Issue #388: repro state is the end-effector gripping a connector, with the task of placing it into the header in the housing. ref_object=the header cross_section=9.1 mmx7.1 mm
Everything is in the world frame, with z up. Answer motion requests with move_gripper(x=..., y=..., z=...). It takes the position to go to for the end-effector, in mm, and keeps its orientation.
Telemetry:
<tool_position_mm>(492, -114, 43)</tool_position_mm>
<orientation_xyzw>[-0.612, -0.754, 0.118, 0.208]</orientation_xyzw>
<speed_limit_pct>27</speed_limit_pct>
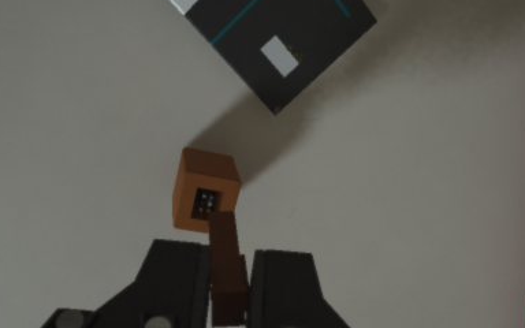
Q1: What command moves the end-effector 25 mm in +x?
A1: move_gripper(x=517, y=-114, z=43)
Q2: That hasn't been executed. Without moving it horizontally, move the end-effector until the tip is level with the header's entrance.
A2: move_gripper(x=492, y=-114, z=36)
